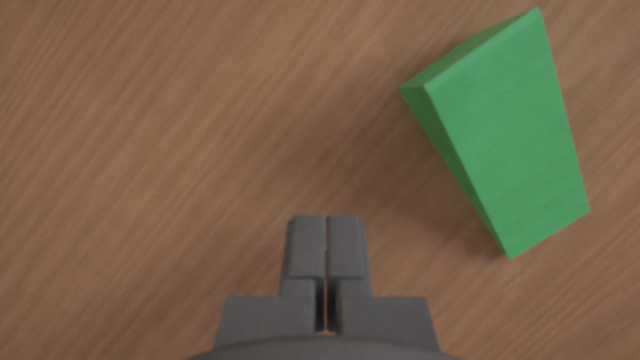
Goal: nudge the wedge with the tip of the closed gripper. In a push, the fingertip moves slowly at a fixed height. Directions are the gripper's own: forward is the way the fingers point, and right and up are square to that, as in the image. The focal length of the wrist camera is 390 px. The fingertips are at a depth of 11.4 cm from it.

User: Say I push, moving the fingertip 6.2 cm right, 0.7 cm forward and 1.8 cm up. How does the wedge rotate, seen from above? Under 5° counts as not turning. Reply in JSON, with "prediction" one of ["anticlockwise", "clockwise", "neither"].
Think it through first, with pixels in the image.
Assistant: The push goes from (325, 243) to (545, 177).
In the image, it goes mostly right.
The center of mass is at (493, 129). Projected to the push's height, it's at (497, 130).
The push's line passes below the center of mass.
Pushing right, below the center of mass, turns it counterclockwise.
Answer: {"prediction": "anticlockwise"}

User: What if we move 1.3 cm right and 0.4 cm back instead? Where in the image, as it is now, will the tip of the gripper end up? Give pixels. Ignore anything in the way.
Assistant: (369, 252)

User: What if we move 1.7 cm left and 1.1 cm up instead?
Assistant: (265, 214)
